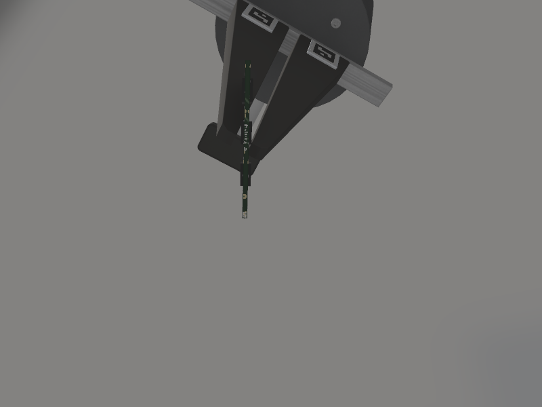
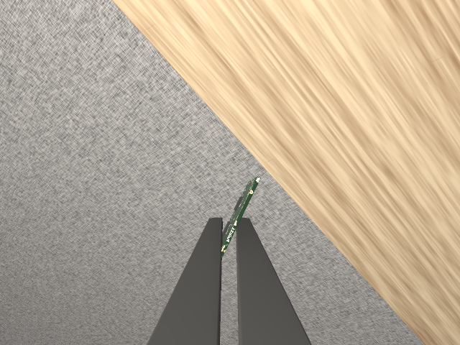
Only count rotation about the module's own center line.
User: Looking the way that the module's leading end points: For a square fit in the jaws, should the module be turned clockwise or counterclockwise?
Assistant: Counterclockwise
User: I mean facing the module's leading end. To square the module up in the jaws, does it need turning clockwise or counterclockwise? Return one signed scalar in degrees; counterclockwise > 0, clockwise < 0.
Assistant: -26
